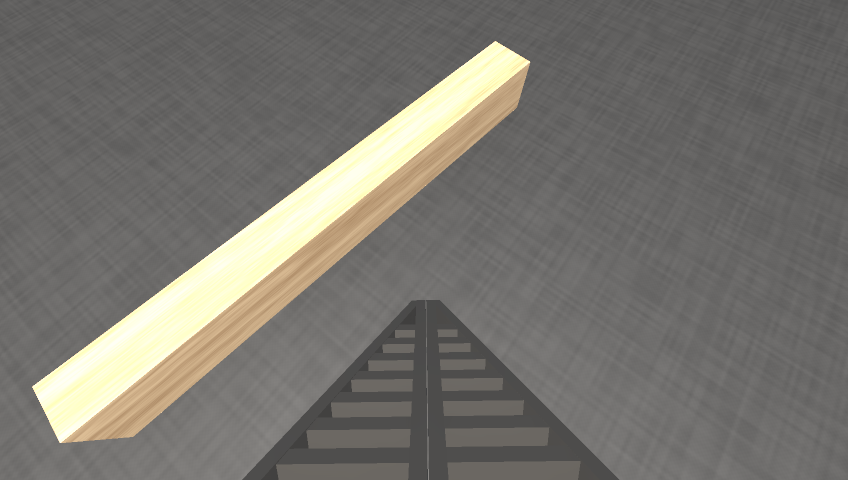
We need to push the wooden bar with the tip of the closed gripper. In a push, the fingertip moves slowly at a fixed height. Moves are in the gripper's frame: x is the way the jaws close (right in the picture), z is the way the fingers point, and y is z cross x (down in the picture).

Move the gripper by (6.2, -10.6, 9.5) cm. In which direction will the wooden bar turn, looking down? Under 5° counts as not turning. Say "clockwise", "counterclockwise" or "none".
none

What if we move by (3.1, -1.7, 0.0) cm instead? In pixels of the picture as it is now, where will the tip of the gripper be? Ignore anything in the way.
(521, 265)
